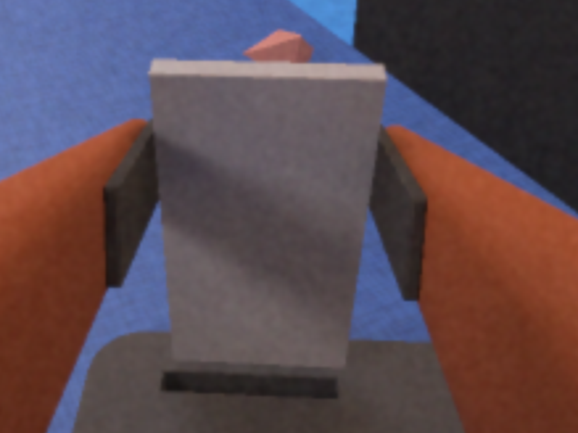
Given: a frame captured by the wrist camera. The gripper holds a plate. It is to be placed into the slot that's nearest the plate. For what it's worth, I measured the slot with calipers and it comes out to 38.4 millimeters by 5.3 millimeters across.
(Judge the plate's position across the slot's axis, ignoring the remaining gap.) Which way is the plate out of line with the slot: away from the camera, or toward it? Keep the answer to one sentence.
It is out of line away from the camera.

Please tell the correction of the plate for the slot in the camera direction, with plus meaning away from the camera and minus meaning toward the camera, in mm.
-3.8 mm

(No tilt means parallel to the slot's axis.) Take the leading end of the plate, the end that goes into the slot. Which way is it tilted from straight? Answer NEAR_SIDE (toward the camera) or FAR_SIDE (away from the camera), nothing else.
FAR_SIDE

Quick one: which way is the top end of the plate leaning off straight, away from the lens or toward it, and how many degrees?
Toward the lens, 5°

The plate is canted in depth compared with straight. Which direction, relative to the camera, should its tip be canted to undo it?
Toward the camera

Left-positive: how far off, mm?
-1.8 mm
